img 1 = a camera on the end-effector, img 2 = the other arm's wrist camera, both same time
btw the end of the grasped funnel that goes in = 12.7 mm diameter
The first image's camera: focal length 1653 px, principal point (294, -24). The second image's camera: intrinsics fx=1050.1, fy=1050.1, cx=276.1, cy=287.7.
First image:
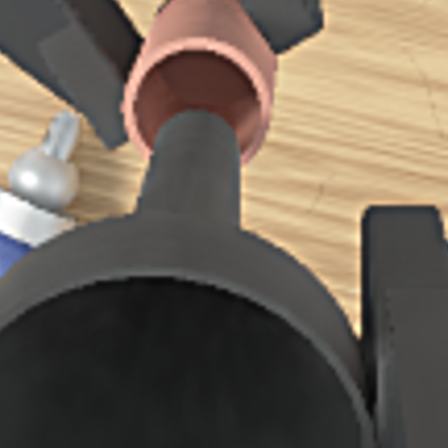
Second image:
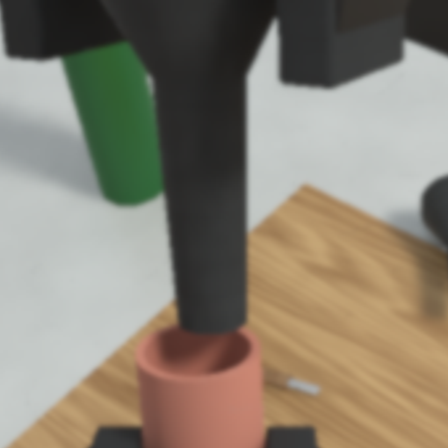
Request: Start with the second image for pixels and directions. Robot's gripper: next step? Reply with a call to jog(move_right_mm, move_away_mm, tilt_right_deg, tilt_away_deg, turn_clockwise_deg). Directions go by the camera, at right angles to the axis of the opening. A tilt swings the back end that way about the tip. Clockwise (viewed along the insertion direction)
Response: jog(-2.4, -3.4, 0, -3, 0)
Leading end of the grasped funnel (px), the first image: (196, 150)
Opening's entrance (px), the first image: (197, 110)
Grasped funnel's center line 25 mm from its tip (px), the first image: (184, 243)
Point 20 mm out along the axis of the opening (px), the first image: (181, 168)
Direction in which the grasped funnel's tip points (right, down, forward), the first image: [0.00, -0.28, 0.96]
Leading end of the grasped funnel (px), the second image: (212, 320)
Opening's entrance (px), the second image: (198, 349)
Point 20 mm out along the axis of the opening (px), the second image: (189, 217)
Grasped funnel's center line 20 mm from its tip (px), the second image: (205, 186)
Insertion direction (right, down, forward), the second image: [0.03, 0.90, 0.43]
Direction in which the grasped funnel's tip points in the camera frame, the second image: [0.03, 0.92, 0.38]
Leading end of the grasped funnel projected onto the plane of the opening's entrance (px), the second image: (213, 336)
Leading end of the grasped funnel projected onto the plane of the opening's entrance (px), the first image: (198, 143)
